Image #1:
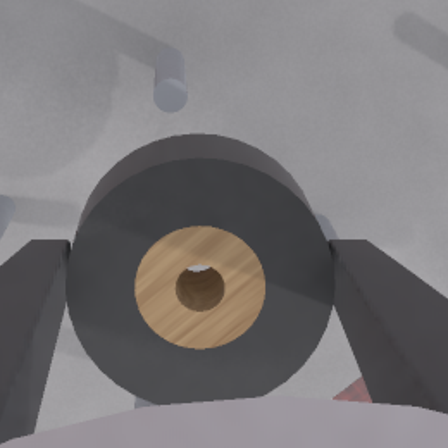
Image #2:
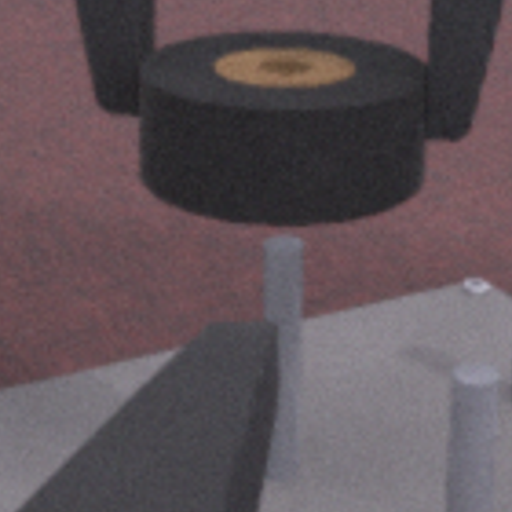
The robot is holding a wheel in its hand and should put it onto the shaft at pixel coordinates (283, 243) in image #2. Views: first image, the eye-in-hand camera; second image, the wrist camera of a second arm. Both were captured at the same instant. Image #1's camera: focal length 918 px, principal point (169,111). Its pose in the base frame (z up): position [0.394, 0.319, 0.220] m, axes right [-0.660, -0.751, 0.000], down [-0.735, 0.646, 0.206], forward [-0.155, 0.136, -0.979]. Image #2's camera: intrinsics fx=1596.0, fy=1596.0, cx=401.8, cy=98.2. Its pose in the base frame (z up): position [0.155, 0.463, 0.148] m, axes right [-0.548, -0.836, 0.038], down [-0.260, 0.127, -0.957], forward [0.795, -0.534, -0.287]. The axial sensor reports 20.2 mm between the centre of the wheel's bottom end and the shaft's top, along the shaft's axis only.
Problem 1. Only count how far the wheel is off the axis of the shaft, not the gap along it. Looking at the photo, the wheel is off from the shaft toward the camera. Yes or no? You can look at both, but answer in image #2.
Yes
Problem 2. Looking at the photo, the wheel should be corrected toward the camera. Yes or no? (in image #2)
No
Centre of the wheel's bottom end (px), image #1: (197,250)
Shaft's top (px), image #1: (170,95)
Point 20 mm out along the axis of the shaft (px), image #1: (170,118)
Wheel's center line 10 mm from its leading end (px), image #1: (198,271)
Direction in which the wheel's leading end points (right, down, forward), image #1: [0.00, -0.21, 0.98]
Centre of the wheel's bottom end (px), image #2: (283,176)
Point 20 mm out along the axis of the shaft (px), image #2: (285,128)
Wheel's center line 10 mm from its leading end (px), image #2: (284,111)
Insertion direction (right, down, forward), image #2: [-0.04, 0.96, 0.29]
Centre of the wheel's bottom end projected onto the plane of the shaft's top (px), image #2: (281,302)
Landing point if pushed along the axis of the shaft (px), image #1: (194,213)
